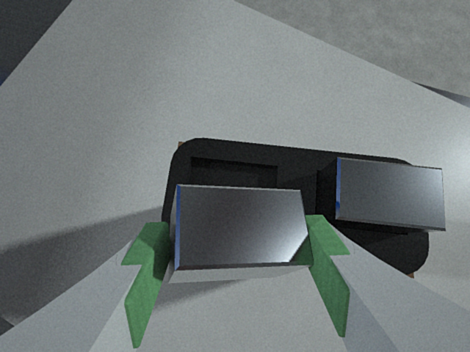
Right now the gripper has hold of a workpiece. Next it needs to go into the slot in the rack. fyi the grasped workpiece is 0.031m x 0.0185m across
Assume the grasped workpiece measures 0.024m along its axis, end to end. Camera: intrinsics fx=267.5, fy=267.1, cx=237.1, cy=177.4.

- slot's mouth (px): (231, 187)
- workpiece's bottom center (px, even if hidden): (222, 247)
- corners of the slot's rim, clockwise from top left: (190, 156), (278, 165), (273, 220), (181, 210)
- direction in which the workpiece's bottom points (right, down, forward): [-0.28, 0.44, 0.85]
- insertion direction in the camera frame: [-0.01, 0.22, 0.97]
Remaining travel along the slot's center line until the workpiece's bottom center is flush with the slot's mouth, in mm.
Hard to tell from nearly end-on: roughly 3 to 14 mm. A look from the side would help.
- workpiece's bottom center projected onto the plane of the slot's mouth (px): (224, 246)
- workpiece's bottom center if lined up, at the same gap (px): (230, 180)
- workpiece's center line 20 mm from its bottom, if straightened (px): (218, 250)
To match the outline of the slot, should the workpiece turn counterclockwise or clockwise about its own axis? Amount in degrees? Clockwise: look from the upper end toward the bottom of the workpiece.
clockwise, 9°
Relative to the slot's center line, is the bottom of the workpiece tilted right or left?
left
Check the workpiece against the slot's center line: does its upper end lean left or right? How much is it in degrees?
right, 16°
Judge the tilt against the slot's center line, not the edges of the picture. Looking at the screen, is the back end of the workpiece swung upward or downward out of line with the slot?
upward
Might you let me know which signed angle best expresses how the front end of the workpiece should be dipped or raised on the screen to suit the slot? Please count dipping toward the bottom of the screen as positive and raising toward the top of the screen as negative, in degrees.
-14°
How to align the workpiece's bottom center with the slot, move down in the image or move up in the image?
up
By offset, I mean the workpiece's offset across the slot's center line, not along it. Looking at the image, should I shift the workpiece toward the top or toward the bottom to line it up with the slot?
Shift it toward the top of the image.
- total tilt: 21°
